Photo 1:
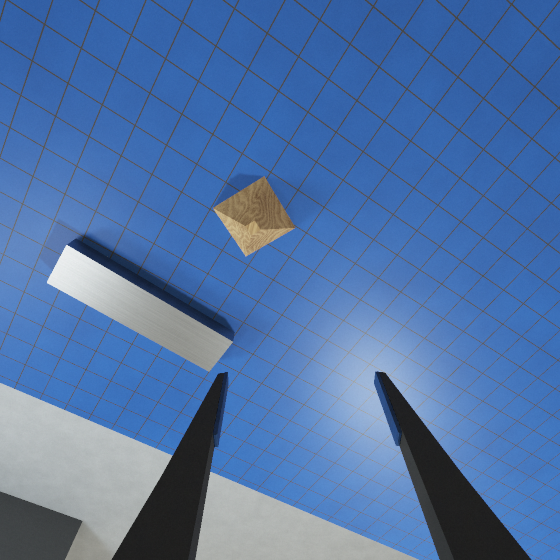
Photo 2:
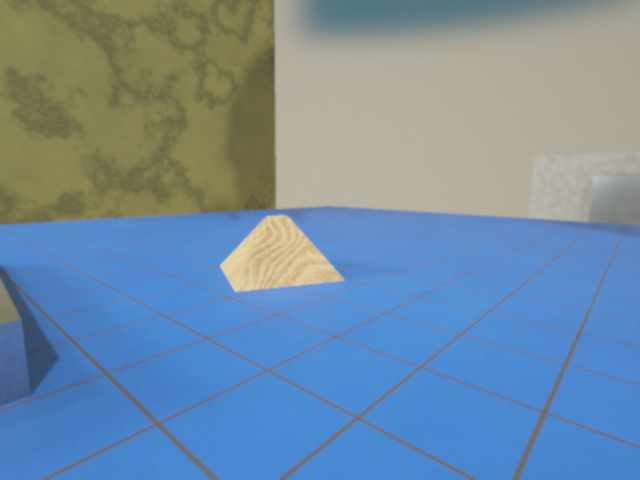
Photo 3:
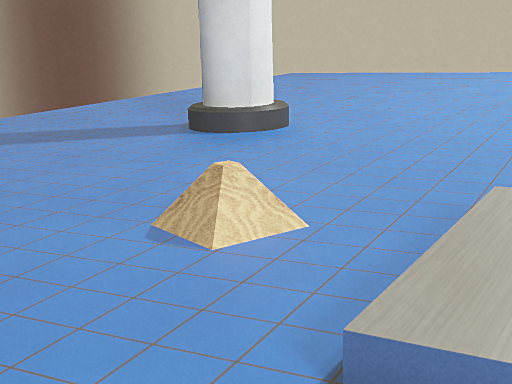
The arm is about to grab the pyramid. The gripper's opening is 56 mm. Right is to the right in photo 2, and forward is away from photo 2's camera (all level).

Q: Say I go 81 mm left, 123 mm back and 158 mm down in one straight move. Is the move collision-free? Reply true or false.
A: true
